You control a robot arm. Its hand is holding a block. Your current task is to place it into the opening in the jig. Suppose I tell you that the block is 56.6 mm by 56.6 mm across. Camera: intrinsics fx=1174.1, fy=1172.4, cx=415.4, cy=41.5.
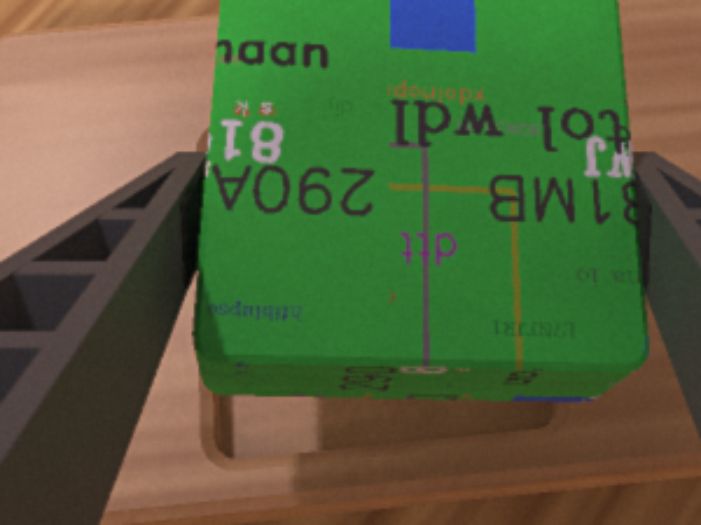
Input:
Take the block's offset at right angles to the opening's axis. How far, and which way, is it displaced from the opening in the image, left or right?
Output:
6 mm right
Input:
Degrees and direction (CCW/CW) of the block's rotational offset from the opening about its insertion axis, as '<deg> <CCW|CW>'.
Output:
5 CW
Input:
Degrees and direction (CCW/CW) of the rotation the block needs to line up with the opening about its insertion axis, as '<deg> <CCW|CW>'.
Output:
5 CCW
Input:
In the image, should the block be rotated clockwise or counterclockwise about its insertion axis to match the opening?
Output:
counterclockwise
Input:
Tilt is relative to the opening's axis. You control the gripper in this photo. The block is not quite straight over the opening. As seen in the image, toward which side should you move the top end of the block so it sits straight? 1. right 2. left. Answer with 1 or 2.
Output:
2
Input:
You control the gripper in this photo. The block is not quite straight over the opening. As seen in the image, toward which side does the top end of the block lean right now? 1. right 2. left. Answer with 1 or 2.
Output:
1
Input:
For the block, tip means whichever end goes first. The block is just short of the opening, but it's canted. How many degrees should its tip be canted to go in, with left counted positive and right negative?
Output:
-7°
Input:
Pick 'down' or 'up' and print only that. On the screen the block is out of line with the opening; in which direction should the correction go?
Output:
down
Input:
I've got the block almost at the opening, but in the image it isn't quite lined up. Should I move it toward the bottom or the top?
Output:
bottom
